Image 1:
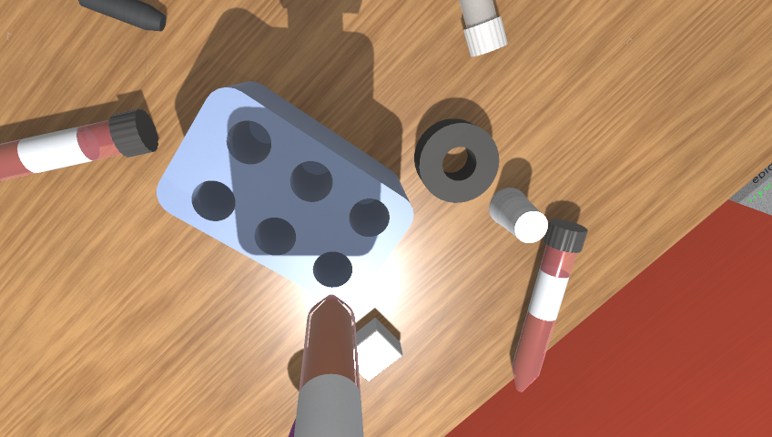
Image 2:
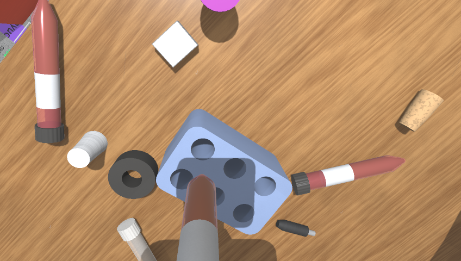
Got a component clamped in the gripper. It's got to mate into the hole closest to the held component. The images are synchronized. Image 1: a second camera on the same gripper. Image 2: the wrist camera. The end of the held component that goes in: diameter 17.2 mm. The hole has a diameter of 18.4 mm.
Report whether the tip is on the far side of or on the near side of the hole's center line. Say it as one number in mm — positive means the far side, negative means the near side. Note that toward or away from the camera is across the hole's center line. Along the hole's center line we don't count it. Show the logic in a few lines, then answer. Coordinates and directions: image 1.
Image 1: tip at [331, 299], hole at [332, 269]
Image 2: tip at [202, 176], hole at [202, 149]
Let g be the gap along the axis, d the offset away from image 1's camera, and s the offset to the right in image 1
s ≈ 0.0 mm
In image 1 it looks 11.5 mm out along the axis: 0.43 g + 0.9 d = 11.5
In image 2 it looks 17.9 mm out along the axis: 0.39 g - 0.92 d - 0.02 s = 17.9
Solving: g = 35.7 mm, d = -4.3 mm
Answer: -4.3
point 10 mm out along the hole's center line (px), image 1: [332, 279]
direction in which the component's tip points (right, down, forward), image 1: [-0.10, -0.33, 0.94]
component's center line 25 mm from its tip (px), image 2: [201, 197]
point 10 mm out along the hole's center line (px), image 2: [202, 154]
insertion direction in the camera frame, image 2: [-0.08, -0.32, 0.94]
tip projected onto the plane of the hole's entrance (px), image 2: [202, 154]
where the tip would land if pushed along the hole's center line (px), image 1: [333, 261]
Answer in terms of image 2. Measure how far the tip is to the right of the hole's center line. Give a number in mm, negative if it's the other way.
-0.1
